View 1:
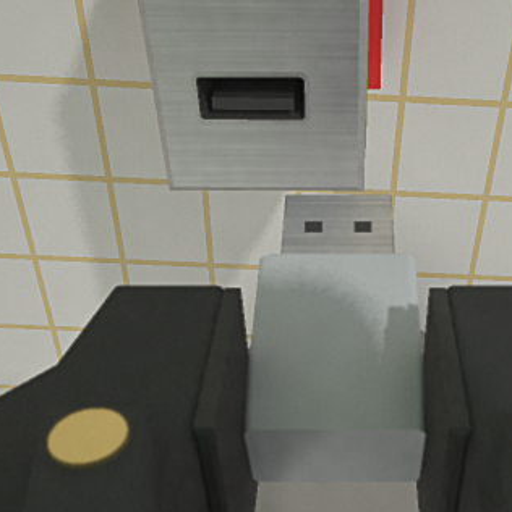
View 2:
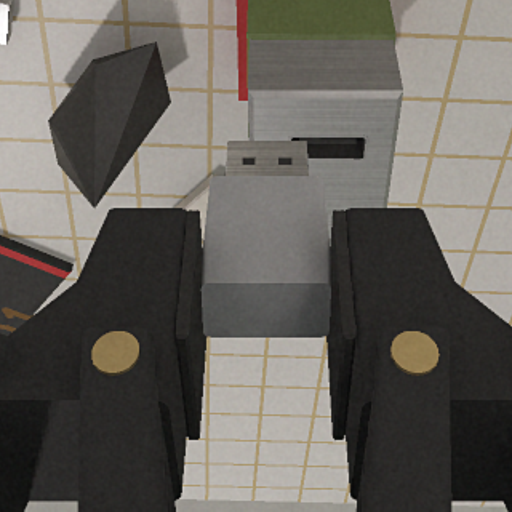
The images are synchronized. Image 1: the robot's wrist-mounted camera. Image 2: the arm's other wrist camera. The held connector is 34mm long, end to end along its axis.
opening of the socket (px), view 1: [251, 98]
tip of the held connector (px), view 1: [338, 209]
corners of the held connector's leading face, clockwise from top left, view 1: [284, 193], [392, 193], [390, 224], [287, 224]
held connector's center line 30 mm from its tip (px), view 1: [336, 424]
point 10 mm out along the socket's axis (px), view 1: [242, 132]
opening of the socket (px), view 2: [327, 148]
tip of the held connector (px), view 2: [267, 152]
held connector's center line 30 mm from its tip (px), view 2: [266, 289]
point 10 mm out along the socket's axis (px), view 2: [331, 192]
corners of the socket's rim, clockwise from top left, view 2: [291, 137], [365, 137], [363, 158], [290, 158]
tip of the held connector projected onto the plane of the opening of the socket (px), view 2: [267, 108]
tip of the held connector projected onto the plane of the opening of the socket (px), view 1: [339, 171]
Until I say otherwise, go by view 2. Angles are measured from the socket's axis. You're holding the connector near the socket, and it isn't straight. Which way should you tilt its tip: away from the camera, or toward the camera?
toward
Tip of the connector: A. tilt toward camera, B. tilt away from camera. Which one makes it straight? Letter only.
A
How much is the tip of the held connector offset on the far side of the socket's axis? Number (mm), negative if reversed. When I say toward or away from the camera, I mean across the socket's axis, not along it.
-9.4
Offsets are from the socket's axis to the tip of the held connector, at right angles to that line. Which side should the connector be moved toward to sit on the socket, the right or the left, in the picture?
right
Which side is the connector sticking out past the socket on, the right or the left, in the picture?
left
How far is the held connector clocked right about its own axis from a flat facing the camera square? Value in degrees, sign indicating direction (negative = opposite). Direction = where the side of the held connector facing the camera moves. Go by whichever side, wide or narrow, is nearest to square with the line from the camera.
0
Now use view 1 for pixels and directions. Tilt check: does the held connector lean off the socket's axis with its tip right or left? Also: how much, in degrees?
left, 2°
